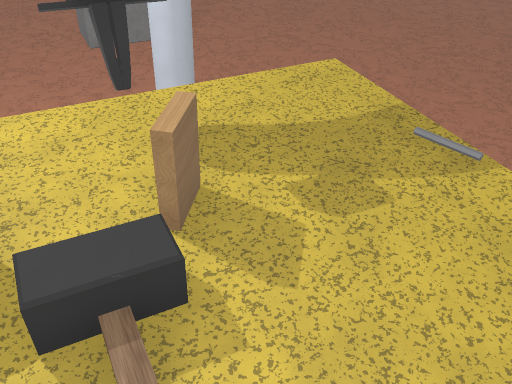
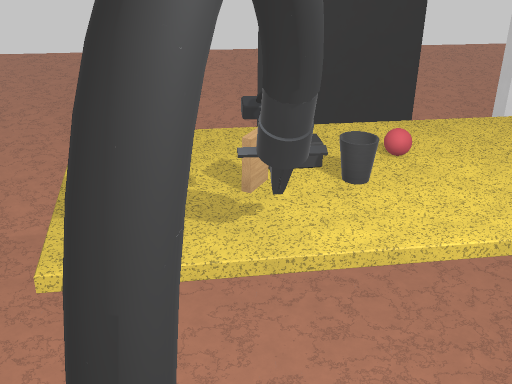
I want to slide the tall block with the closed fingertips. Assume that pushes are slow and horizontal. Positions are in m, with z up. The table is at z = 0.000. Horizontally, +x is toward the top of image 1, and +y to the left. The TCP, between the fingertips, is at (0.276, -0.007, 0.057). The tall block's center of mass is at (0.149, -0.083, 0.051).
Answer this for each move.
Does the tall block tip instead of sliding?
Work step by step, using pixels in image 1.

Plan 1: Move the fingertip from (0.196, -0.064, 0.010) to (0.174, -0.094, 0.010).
Center of mass: (178, 161)
Path: (167, 167) to (195, 181)
The push is 0.010 m up, and the edge of the base is 0.014 m past the center of mass.
Tipping takes table friction over about 1.4, and most tables have less.
Answer: No
